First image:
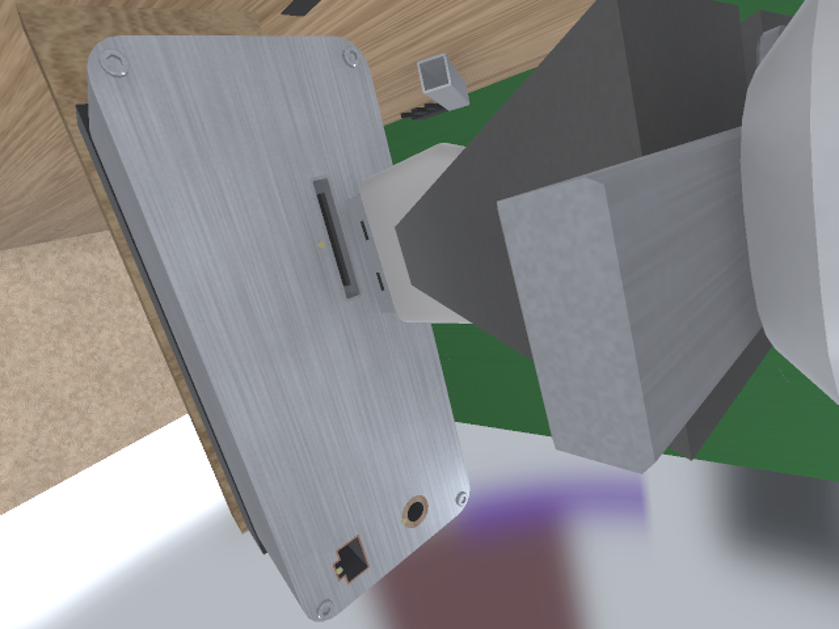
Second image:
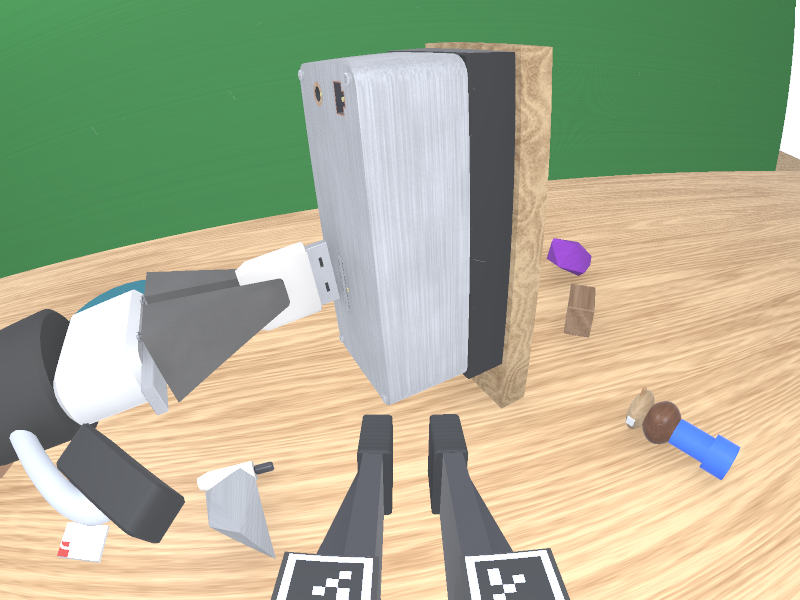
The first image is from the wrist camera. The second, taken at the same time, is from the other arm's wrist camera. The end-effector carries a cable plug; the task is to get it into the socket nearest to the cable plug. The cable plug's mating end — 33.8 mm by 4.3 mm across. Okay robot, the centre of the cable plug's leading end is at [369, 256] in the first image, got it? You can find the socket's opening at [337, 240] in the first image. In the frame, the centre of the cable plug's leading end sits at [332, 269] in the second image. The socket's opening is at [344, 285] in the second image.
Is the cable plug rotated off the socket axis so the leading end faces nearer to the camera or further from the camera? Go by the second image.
Nearer
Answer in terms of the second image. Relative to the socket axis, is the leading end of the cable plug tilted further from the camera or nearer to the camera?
Nearer
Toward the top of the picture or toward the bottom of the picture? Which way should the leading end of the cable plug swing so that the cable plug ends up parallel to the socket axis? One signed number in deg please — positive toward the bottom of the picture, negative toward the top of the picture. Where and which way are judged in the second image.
+2
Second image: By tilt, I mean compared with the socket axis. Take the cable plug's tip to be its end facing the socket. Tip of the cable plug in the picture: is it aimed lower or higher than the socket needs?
higher
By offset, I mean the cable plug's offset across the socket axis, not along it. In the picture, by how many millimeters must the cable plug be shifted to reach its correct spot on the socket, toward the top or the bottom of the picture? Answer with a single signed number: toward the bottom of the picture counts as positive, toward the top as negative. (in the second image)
+9.5 mm
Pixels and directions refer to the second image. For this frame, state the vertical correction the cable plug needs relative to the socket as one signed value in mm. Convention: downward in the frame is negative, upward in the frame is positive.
-9.5 mm
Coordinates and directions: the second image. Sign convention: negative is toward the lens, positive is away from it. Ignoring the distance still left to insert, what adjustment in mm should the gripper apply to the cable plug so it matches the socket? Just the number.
-2.7
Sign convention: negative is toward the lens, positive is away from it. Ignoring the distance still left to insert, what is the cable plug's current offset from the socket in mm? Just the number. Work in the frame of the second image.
2.7
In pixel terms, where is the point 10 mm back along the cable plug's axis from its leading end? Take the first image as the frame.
[388, 252]
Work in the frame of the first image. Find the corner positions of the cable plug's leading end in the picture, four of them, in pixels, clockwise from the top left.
[345, 200], [357, 197], [391, 307], [380, 312]
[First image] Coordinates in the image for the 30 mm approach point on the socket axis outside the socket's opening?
[395, 233]
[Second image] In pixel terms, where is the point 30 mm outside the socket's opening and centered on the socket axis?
[288, 303]
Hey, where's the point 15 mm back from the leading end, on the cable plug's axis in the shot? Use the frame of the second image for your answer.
[305, 279]
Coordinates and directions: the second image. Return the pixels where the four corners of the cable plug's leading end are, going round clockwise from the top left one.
[324, 238], [326, 242], [340, 298], [338, 294]
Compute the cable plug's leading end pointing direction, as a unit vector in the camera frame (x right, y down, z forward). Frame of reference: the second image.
[0.89, -0.35, 0.28]
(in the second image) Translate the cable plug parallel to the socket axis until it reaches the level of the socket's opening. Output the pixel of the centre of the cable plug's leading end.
[337, 268]
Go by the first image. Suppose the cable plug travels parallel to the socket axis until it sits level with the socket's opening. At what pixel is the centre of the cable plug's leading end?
[364, 256]
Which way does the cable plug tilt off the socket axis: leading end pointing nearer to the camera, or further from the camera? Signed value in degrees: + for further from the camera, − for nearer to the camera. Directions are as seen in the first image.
-2
